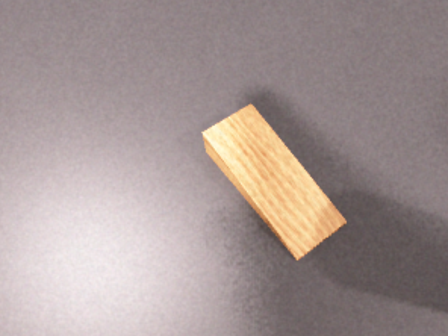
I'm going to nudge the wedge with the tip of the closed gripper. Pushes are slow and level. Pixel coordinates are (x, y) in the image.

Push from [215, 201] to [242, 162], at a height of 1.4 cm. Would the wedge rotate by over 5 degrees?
Yes
